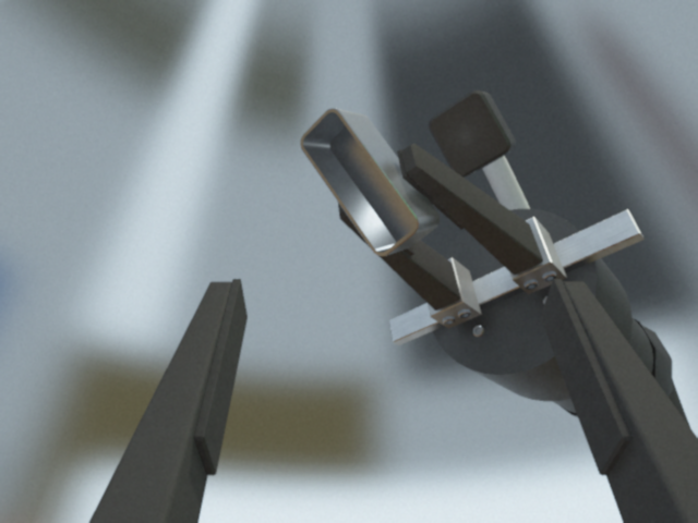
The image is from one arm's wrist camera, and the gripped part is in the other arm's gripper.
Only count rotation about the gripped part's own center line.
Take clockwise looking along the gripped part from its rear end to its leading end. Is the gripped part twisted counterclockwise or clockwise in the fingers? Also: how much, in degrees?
Clockwise, 9°

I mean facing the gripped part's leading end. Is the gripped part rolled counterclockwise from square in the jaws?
Yes

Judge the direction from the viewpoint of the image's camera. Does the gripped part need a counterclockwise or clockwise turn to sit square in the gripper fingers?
Clockwise

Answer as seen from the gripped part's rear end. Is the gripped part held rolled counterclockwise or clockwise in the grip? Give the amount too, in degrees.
Clockwise, 9°
